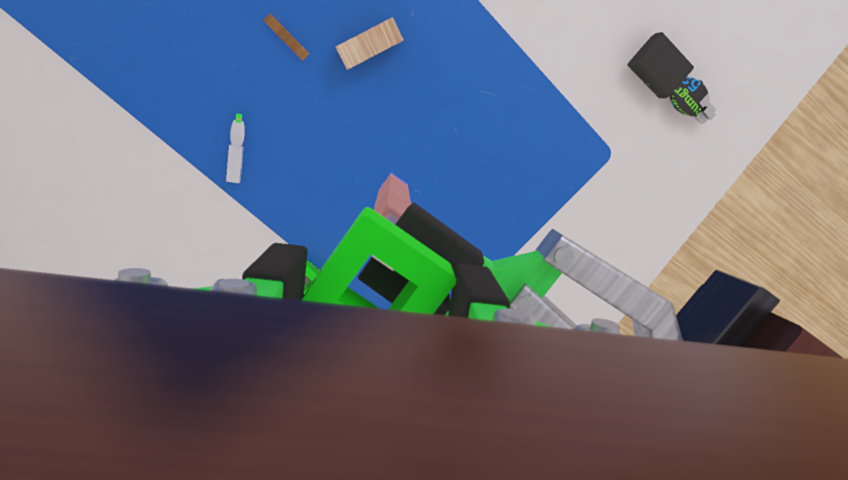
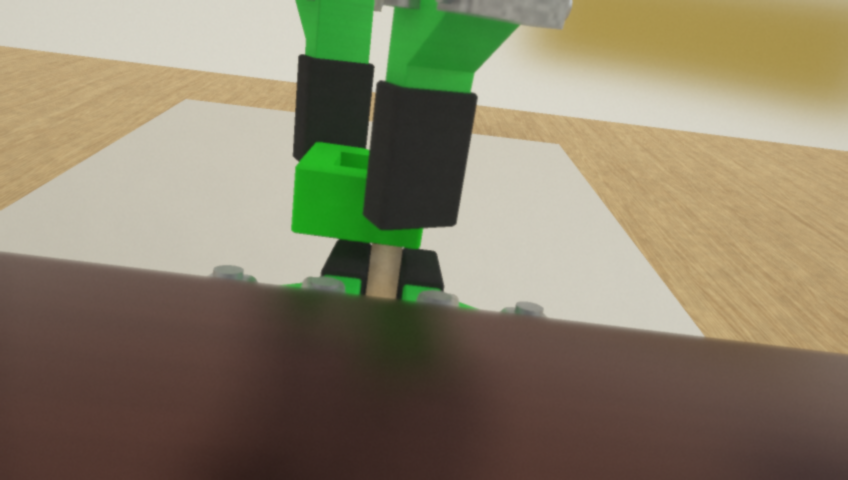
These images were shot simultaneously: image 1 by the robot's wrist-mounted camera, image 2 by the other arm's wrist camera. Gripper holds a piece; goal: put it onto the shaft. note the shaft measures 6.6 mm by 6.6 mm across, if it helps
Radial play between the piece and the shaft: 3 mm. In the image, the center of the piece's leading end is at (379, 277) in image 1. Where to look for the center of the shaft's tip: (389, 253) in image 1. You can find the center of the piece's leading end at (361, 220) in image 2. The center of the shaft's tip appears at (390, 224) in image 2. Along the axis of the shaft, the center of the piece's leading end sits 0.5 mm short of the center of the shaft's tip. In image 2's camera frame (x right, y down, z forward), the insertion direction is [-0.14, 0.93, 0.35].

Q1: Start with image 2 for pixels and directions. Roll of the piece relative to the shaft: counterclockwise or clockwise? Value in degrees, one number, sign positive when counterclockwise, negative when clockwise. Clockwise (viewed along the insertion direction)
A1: 0

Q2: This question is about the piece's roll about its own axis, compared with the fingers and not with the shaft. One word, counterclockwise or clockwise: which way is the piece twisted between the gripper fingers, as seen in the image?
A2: clockwise

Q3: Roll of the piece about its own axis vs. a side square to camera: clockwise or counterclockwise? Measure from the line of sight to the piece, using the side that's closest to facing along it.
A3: Clockwise

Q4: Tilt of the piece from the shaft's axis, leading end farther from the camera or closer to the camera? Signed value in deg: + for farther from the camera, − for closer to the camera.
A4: 0

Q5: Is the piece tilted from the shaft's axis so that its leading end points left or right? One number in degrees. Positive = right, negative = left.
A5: 0

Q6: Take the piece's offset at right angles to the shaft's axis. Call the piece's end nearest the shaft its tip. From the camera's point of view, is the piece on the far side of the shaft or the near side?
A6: The near side

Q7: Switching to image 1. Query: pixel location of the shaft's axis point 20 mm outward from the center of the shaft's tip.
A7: (388, 275)

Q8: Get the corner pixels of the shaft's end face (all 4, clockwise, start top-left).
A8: (387, 240), (403, 251), (392, 266), (376, 255)

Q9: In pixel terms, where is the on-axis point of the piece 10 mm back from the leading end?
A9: (378, 289)

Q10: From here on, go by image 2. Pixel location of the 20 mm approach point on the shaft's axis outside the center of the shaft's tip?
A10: (401, 133)

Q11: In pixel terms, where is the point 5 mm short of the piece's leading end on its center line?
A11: (363, 198)

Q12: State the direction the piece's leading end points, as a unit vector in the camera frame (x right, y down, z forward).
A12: [-0.15, 0.93, 0.35]

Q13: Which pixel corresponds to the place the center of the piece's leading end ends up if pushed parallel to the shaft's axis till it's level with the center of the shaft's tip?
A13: (361, 222)

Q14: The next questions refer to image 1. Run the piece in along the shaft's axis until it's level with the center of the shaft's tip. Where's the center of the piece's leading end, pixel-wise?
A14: (379, 276)
